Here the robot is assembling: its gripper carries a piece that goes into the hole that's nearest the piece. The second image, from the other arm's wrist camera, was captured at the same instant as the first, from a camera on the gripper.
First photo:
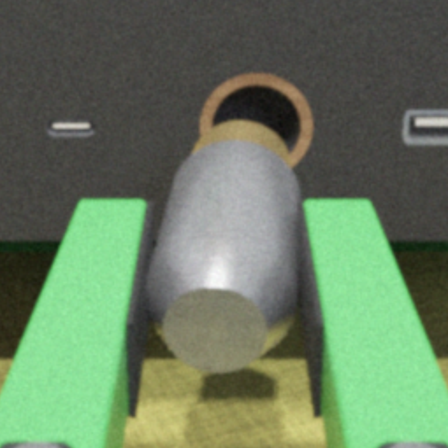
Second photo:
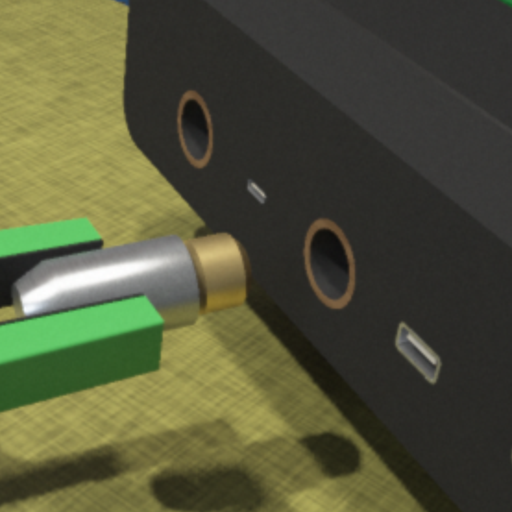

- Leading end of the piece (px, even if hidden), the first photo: [242, 160]
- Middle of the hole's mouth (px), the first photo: [256, 127]
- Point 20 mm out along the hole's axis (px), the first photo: [259, 166]
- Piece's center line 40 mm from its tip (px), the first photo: [221, 288]
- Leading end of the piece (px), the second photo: [241, 267]
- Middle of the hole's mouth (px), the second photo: [329, 264]
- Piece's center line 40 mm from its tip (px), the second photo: [66, 305]
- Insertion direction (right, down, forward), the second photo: [0.88, -0.19, 0.44]
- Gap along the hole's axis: 22 mm
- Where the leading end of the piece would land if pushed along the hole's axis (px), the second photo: [323, 250]
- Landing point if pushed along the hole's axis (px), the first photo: [240, 118]

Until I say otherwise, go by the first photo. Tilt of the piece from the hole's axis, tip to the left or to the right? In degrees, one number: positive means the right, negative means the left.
+5

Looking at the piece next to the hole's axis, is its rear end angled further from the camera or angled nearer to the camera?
Further

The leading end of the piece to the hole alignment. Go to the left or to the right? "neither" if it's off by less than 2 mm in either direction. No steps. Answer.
Right

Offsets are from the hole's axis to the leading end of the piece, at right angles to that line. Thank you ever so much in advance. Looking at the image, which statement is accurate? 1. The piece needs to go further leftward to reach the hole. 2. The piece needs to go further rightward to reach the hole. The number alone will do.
2

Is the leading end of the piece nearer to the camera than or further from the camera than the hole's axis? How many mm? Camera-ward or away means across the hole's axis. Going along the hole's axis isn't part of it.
Nearer, 2 mm

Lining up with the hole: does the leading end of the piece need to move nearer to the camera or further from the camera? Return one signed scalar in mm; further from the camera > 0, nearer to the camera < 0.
+2

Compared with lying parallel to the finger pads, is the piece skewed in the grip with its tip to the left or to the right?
Right
